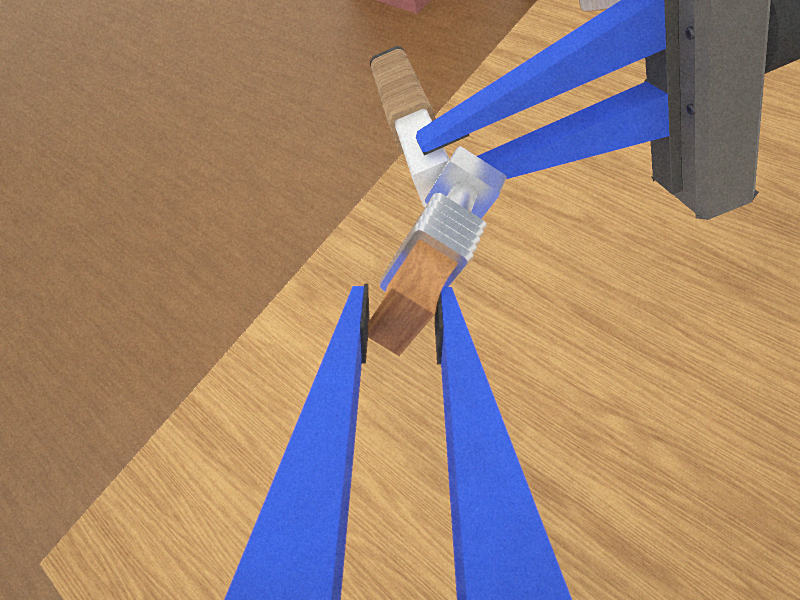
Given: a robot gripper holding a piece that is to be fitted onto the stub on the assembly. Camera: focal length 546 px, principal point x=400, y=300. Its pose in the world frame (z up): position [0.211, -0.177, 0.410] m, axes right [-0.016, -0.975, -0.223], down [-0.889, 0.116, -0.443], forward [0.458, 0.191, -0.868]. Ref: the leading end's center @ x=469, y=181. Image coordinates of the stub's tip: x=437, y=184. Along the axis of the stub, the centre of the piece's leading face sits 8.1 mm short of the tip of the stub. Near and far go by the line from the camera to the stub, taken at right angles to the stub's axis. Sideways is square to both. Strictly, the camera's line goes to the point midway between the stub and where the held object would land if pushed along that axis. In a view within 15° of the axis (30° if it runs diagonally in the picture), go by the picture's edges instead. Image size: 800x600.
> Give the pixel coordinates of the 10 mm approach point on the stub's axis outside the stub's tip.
x=441, y=196

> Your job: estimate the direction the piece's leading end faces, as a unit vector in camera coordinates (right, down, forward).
[0.35, -0.66, 0.66]

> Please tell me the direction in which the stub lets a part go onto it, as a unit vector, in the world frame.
[0.92, 0.20, -0.35]

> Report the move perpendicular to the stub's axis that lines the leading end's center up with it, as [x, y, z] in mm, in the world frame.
[-3.3, 12.8, -1.3]

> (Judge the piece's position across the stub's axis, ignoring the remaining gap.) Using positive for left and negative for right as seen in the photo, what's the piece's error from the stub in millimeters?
-13.3 mm

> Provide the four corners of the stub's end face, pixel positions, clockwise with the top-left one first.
x=411, y=175, x=450, y=159, x=462, y=193, x=424, y=208

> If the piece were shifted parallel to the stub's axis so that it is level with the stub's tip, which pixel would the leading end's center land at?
x=465, y=172

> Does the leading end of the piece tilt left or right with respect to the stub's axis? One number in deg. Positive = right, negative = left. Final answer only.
28

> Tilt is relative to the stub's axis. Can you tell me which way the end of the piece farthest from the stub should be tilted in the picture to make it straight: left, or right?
Right

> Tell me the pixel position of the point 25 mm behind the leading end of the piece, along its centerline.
x=452, y=213

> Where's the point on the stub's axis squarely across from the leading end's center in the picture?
x=440, y=193

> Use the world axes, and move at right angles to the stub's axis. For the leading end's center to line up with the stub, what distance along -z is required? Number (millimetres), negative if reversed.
1.3

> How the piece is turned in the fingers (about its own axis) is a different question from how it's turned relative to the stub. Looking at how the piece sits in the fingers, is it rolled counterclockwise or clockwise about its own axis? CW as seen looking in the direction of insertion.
Clockwise
